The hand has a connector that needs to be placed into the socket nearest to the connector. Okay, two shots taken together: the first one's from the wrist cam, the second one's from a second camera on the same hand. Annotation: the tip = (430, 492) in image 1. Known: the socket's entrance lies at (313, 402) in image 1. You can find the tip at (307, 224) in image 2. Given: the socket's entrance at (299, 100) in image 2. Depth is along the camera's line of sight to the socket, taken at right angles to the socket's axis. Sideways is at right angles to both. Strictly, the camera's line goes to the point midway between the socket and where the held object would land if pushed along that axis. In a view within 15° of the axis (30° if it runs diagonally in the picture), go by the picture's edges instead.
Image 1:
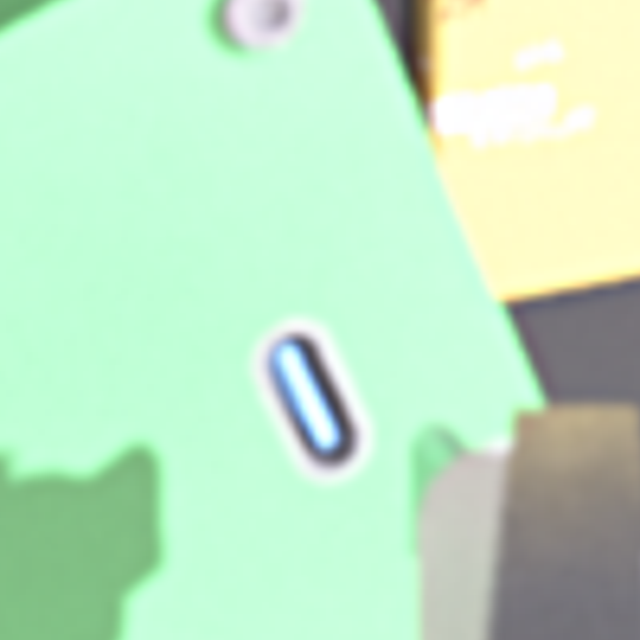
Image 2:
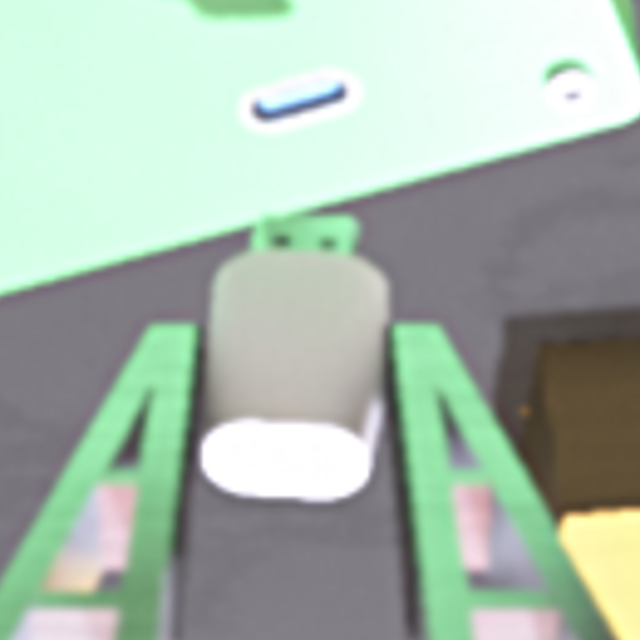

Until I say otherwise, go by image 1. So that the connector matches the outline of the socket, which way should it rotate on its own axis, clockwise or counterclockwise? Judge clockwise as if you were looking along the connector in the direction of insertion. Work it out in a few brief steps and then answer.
Across its tip, its midline runs from (407, 497) to (453, 487)
Matched to the socket, that would run from (409, 505) to (451, 480)
So it's rolled about 22° clockwise
Answer: Counterclockwise

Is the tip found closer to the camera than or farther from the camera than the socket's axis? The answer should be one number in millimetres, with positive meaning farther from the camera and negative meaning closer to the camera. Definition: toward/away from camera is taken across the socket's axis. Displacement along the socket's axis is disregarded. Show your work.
Image 1: tip at (430, 492), socket at (313, 402)
Image 2: tip at (307, 224), socket at (299, 100)
Let g be the gap along the axis, d the offset away from image 1's camera, and s the offset to the right in image 1
s ≈ 1.0 mm
In image 1 it looks 7.4 mm out along the axis: 0.54 g + 0.84 d - 0.01 s = 7.4
In image 2 it looks 1.0 mm across the axis (right is positive): -0.77 d + 0.64 s = 1.0
Solving: g = 14.4 mm, d = -0.5 mm
Answer: -0.5
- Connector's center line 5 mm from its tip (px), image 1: (472, 538)
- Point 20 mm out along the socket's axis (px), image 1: (467, 559)
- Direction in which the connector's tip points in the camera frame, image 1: [-0.45, -0.31, 0.84]
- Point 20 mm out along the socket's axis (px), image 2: (294, 269)
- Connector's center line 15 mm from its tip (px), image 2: (294, 362)
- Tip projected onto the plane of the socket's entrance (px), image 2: (310, 106)
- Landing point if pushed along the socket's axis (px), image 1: (322, 384)

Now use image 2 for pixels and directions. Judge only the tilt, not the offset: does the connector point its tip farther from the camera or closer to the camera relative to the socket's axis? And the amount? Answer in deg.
0°

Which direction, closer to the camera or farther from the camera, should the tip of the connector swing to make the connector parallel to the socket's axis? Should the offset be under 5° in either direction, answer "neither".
neither

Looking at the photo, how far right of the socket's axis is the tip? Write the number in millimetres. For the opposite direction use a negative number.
1.0
